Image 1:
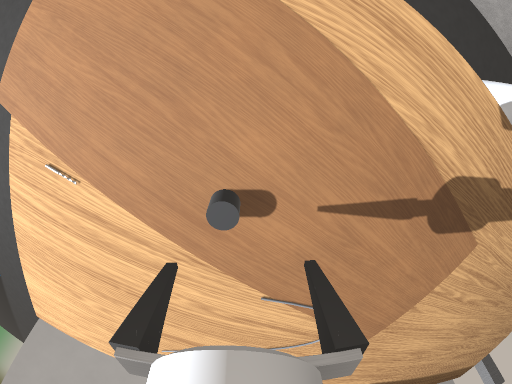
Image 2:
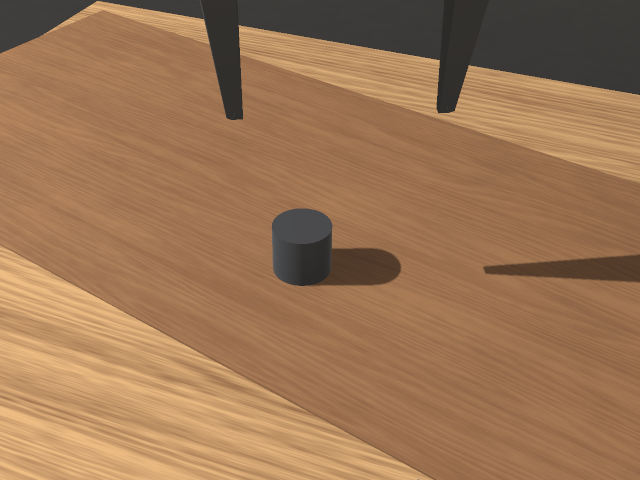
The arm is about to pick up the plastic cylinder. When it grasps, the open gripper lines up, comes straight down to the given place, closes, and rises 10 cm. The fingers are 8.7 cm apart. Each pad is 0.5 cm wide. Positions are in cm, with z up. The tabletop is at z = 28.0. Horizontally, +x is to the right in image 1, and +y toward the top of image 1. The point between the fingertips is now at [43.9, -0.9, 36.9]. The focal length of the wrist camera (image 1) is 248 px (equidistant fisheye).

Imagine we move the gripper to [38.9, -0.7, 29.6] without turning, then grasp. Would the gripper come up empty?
Yes

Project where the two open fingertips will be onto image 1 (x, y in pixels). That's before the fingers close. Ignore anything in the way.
[148, 211] and [236, 210]

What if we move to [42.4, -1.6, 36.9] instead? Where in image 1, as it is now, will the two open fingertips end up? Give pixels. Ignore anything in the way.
[160, 271] and [282, 271]

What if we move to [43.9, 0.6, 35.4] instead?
[178, 235] and [302, 233]
